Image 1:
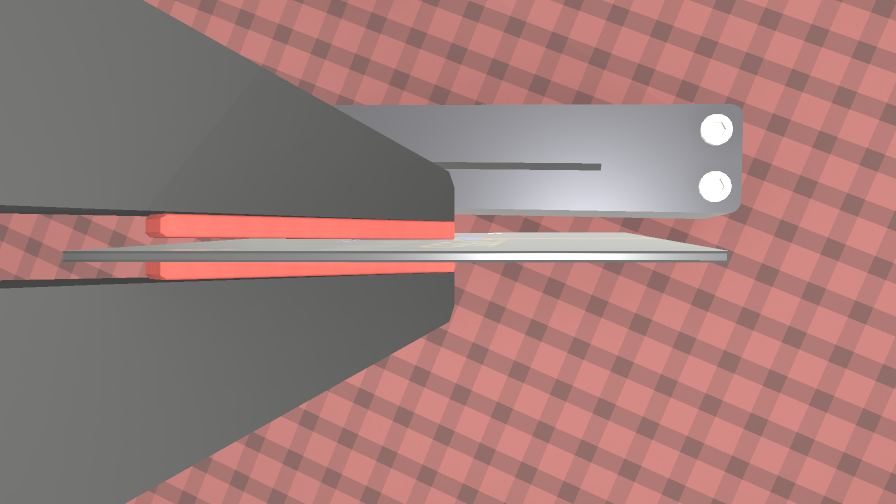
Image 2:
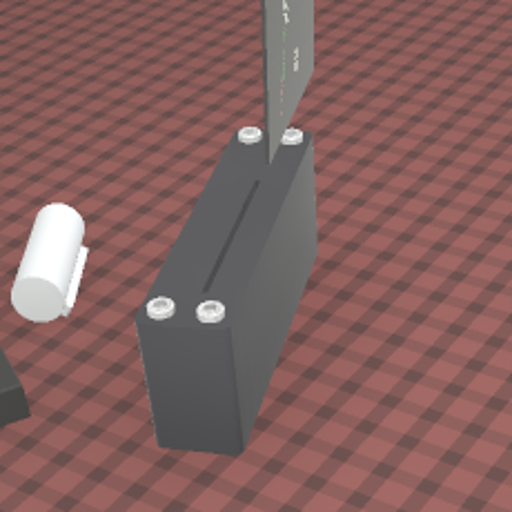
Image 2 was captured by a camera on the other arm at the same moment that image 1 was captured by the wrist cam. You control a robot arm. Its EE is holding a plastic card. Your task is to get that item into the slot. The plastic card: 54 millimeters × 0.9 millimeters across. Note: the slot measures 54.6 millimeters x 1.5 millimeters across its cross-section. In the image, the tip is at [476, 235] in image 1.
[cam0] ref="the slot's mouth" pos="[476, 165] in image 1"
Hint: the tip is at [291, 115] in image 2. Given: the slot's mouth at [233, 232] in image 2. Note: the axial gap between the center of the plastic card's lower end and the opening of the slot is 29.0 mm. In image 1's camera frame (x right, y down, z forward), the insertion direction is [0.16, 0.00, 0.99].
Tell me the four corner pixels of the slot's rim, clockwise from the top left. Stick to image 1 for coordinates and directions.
[360, 161], [597, 163], [597, 170], [360, 168]

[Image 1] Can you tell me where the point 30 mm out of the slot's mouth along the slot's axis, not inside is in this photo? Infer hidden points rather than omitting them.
[454, 149]

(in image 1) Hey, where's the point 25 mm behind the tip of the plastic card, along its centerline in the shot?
[461, 238]

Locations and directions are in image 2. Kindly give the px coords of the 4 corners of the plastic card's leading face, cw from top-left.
[308, 74], [312, 74], [271, 163], [266, 163]

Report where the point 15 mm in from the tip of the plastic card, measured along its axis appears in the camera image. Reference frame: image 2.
[290, 50]

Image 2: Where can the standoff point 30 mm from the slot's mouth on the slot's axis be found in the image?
[221, 117]

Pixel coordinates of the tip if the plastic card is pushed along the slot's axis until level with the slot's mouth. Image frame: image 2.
[297, 227]

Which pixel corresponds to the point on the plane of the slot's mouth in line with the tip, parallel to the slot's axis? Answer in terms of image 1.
[493, 237]

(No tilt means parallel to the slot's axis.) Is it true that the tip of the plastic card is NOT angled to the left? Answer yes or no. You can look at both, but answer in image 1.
no

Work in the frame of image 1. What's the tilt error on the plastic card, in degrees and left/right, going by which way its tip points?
2.6° left

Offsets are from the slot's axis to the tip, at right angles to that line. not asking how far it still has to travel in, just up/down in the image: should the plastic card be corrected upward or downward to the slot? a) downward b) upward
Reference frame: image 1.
b

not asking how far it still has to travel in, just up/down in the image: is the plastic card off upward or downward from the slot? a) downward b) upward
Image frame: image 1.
a

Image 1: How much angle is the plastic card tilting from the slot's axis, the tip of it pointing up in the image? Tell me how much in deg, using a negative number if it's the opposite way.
2.0

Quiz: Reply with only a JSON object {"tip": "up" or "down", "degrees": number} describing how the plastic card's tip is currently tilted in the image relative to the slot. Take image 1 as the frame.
{"tip": "up", "degrees": 2.0}

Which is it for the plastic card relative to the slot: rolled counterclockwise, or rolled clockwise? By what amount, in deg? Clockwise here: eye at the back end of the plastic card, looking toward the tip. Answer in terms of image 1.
1.4° counterclockwise

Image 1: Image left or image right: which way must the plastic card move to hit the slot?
Image left
